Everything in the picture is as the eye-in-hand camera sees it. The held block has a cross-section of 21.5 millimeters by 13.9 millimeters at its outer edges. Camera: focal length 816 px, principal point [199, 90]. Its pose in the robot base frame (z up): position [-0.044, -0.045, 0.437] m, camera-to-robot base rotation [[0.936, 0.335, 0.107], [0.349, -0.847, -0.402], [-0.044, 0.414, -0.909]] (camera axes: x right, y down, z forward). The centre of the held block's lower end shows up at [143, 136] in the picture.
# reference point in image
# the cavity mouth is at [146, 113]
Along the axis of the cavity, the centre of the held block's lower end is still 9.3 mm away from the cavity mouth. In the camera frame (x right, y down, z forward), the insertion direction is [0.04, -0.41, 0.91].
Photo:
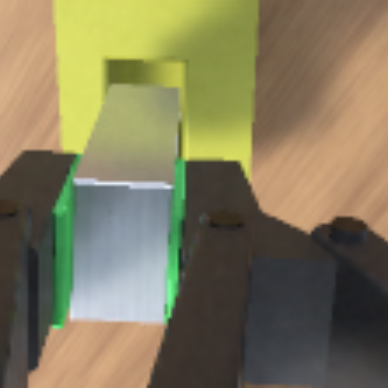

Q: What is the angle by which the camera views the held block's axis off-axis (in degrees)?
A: 19

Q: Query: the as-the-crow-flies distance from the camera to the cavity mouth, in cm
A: 17.4 cm

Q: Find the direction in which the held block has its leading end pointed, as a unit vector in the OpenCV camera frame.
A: [0.00, -0.26, 0.96]

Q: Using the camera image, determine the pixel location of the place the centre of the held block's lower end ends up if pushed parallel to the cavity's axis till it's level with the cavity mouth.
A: [148, 115]

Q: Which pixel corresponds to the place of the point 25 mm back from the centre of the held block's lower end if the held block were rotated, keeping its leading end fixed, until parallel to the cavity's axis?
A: [128, 203]

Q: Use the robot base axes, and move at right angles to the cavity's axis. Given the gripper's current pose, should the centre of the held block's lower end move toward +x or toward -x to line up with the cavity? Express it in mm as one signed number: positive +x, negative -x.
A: -0.7

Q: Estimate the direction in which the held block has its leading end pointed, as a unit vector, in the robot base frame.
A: [0.01, -0.17, -0.99]

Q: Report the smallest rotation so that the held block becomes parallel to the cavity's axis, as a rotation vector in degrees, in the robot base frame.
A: [10, 1, 0]

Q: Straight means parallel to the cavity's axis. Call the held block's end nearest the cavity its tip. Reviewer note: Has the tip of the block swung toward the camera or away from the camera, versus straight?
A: The tip has swung 10° away from the camera.

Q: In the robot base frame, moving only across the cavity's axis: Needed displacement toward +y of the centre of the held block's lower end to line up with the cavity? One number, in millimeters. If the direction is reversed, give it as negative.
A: 0.4

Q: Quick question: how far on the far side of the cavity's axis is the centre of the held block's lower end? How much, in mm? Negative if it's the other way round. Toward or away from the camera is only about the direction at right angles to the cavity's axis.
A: 0.5

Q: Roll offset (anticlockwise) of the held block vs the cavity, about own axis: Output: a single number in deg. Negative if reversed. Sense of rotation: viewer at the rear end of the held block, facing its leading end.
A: -2
